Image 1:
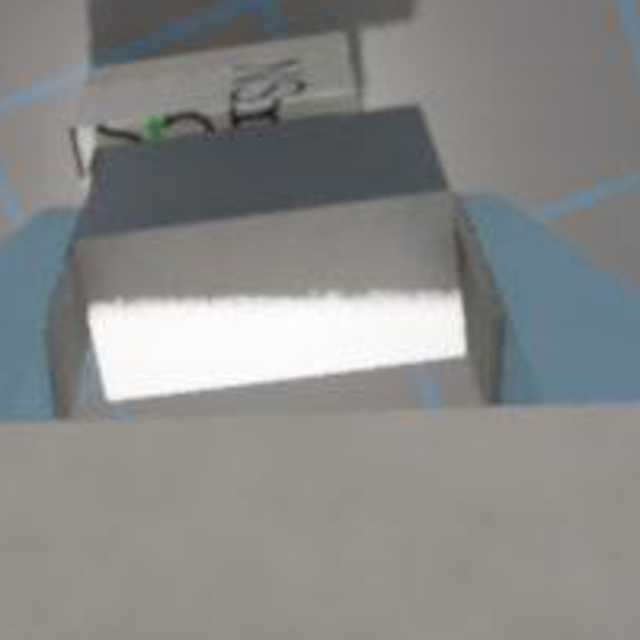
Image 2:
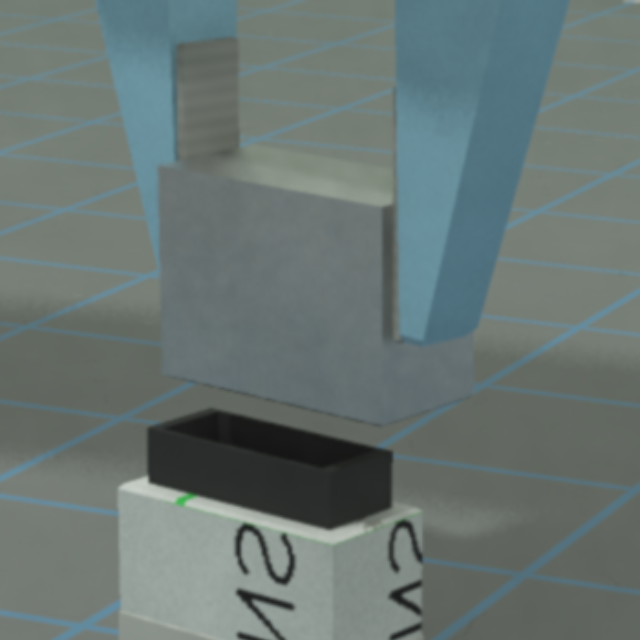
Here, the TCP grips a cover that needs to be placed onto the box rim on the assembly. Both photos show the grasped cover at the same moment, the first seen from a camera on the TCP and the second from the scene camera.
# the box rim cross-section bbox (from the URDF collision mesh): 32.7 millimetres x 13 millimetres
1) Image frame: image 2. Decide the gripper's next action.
Move the cover 6.4 mm left and 2.6 mm away from the camera. Then guide it straight on.
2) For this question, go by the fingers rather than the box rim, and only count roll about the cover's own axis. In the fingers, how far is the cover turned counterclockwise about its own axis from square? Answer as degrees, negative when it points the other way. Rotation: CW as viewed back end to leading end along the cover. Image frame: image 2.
6
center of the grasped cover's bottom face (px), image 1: [270, 196]
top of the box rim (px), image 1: [222, 197]
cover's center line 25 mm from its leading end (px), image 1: [273, 282]
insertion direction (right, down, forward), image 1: [-0.02, -0.44, 0.90]
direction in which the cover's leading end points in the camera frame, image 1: [-0.02, -0.45, 0.89]
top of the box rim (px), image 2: [268, 439]
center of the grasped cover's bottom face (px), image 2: [316, 386]
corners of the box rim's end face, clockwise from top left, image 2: [146, 427], [211, 407], [392, 451], [329, 472]
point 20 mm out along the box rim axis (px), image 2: [267, 295]
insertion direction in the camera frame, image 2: [-0.02, 0.95, 0.30]
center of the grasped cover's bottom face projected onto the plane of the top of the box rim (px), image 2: [316, 444]
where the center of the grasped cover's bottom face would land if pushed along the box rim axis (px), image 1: [269, 174]
